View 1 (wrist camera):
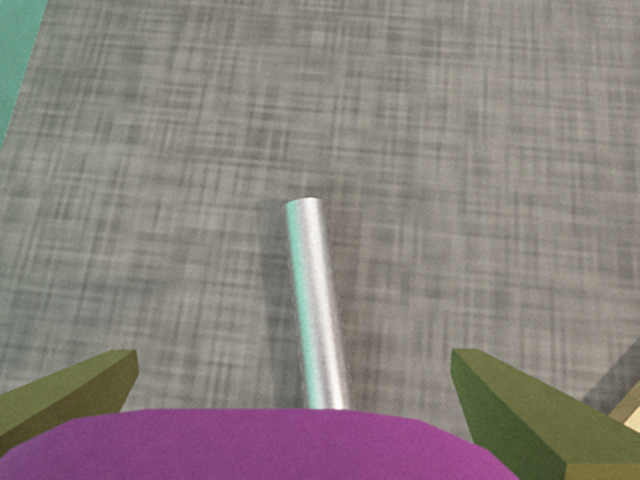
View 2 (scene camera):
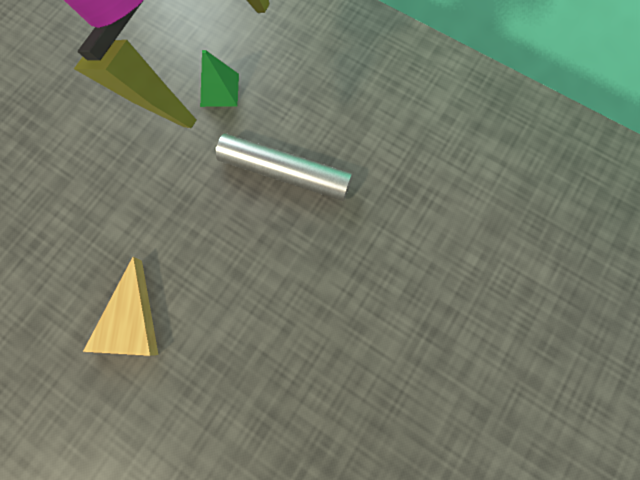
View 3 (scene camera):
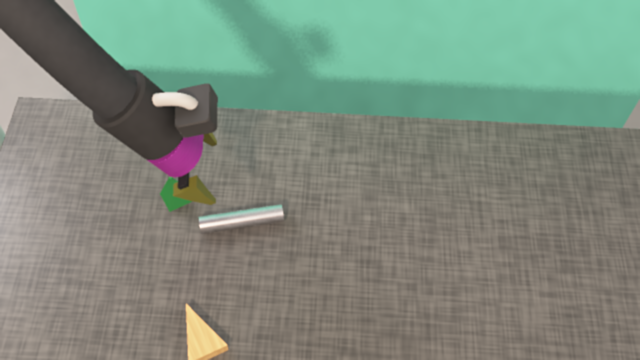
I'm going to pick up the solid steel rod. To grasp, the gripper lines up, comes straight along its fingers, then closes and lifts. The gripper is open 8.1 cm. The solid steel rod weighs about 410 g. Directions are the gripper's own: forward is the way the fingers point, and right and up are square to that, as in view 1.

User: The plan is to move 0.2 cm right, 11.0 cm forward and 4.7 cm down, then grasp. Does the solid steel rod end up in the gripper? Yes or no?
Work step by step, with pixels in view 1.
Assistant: Open fingertips: (238, 336) and (396, 335)
Their height above the table: 0.8 cm
Way in: clear.
The fingers overlap it by 2.1 cm from their tips.
Width at the pads: 2.5 cm
Once gripped, the pads press on it about 5° from head-on.
Weight: about 410 g
Center of mass: (317, 310)
The pads can hold that.
Answer: Yes
